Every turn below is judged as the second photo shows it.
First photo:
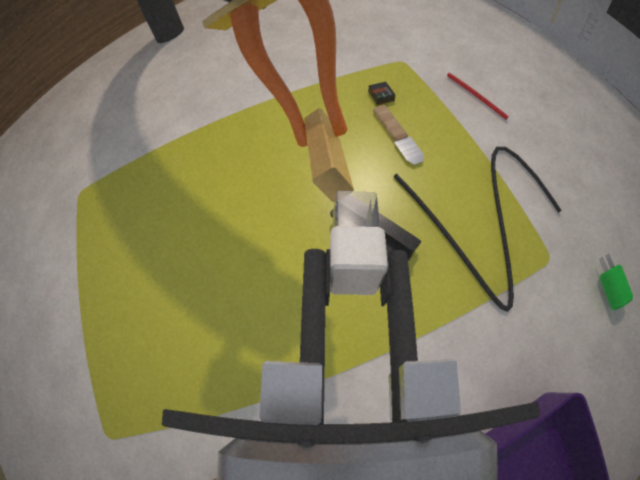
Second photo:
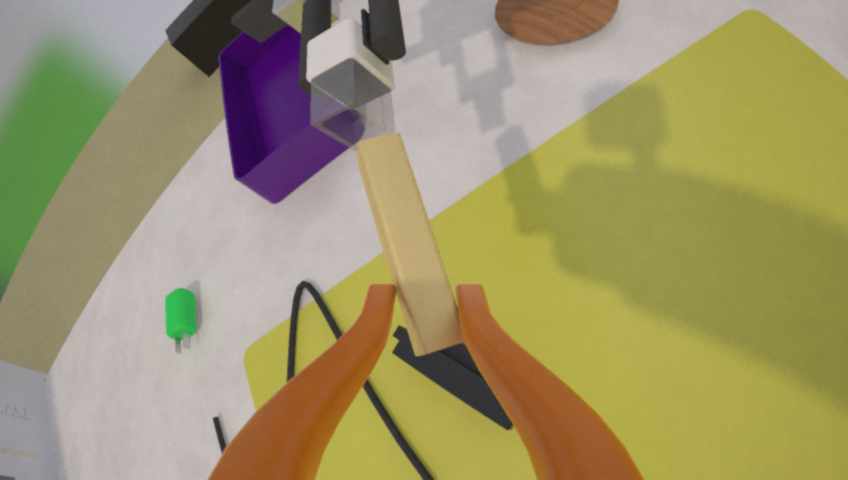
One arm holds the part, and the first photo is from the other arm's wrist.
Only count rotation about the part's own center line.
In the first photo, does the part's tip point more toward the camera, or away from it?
toward
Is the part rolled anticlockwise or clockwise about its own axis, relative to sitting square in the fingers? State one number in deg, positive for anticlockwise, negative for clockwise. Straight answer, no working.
-6.6
